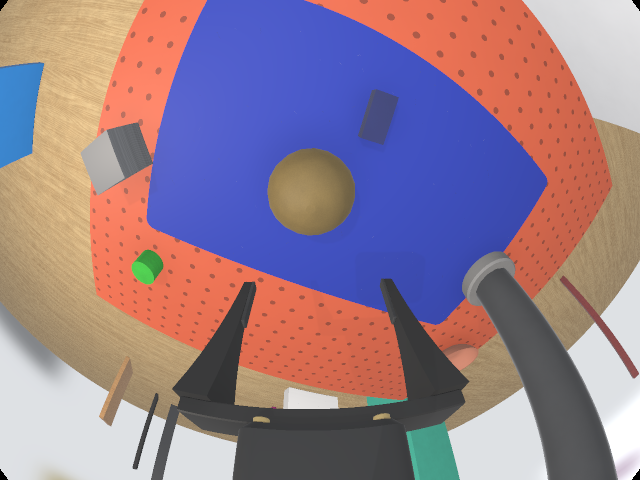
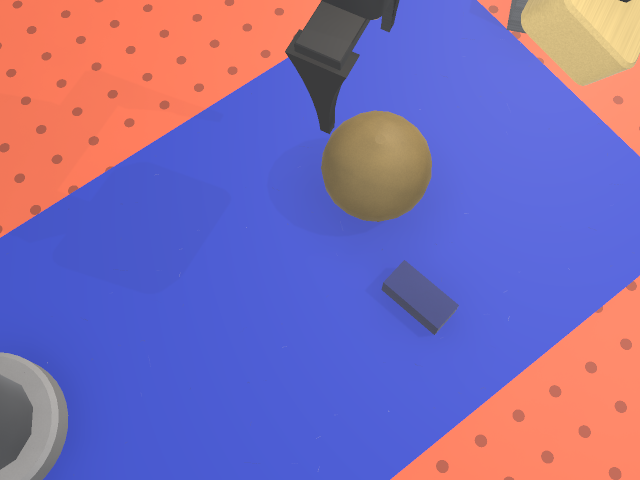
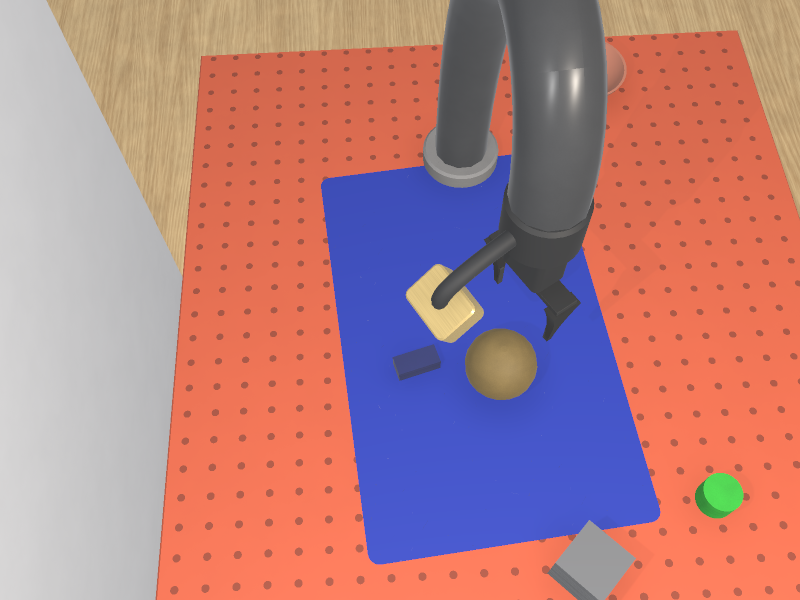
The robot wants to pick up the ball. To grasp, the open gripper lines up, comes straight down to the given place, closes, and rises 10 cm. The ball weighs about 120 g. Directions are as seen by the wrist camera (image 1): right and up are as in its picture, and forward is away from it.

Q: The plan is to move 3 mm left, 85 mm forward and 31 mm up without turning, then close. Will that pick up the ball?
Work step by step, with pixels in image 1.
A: Open fingertips: (277, 231) and (352, 230)
Their height above the table: 44 mm
Way in: clear.
The fingers overlap it by 12 mm from their tips.
They only catch its edge, so the first finger pushes it aside.
Answer: No

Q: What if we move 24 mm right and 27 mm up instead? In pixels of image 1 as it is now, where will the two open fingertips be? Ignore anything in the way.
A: (300, 233) and (422, 230)

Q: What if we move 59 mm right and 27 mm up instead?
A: (368, 233) and (473, 231)

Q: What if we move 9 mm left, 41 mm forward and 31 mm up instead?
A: (258, 229) and (353, 227)

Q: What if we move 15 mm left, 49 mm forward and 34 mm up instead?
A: (252, 225) and (343, 223)
